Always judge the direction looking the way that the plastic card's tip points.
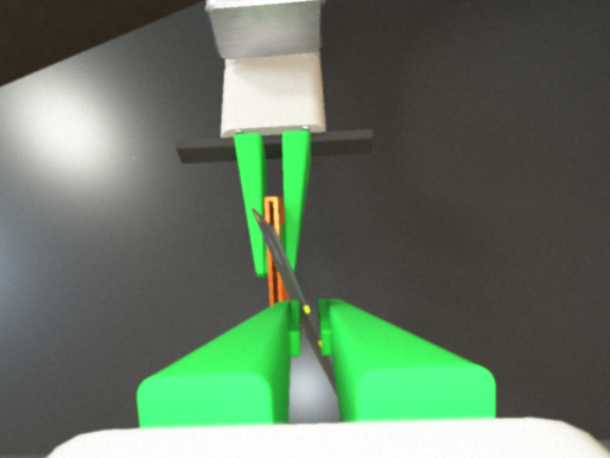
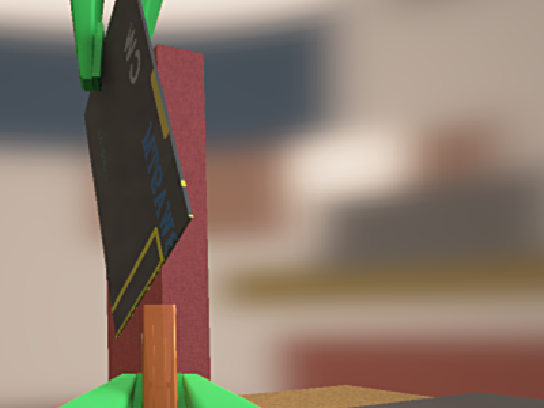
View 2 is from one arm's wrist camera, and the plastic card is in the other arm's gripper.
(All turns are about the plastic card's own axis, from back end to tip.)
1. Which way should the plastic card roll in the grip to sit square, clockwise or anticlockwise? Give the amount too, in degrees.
20° clockwise
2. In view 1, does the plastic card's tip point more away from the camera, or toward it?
Away
